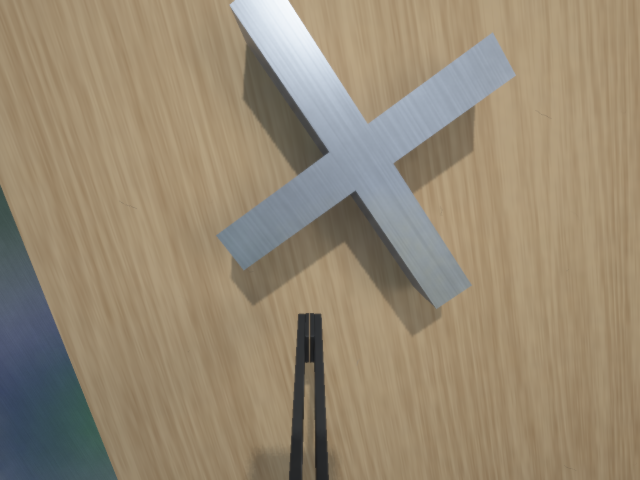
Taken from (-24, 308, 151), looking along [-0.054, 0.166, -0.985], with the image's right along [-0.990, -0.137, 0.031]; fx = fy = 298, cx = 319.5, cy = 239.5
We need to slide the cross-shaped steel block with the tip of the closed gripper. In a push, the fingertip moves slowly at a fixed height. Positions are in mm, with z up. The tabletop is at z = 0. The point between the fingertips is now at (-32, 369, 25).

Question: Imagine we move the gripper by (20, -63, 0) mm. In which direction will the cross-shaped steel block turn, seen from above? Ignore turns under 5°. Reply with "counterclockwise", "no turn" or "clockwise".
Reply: clockwise
